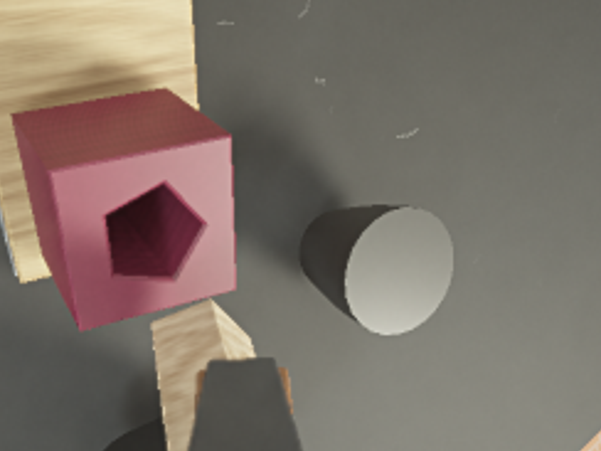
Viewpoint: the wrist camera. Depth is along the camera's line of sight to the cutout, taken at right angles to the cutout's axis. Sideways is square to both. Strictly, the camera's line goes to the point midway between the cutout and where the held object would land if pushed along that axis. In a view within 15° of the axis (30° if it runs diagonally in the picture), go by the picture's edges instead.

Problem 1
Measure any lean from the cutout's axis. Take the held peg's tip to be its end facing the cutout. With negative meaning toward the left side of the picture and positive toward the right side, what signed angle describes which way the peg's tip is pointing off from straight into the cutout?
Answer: +14°
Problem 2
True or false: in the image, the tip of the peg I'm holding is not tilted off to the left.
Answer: True
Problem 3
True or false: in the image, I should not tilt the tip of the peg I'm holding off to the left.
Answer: False
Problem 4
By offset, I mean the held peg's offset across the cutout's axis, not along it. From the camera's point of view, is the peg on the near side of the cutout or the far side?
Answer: The far side.
